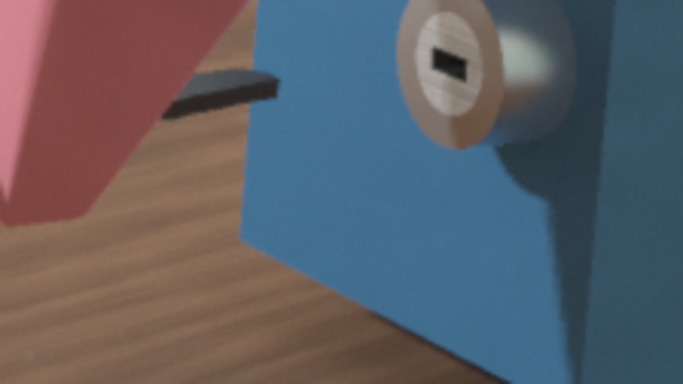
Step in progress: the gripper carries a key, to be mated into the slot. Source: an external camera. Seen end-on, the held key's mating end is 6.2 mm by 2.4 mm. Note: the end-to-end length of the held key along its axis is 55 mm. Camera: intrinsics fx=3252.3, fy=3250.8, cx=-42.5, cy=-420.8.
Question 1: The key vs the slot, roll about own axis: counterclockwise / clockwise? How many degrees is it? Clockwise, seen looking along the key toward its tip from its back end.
Clockwise, 8°
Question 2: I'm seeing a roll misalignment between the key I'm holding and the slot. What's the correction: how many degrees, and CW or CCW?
8° CCW
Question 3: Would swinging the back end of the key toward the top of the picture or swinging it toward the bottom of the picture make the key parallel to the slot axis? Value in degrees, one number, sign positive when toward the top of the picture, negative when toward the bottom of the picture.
1
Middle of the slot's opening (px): (449, 64)
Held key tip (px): (273, 85)
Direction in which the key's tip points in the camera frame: [0.83, -0.01, 0.56]
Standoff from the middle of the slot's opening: 25.2 mm
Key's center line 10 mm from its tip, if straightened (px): (201, 92)
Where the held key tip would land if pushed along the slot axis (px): (446, 68)
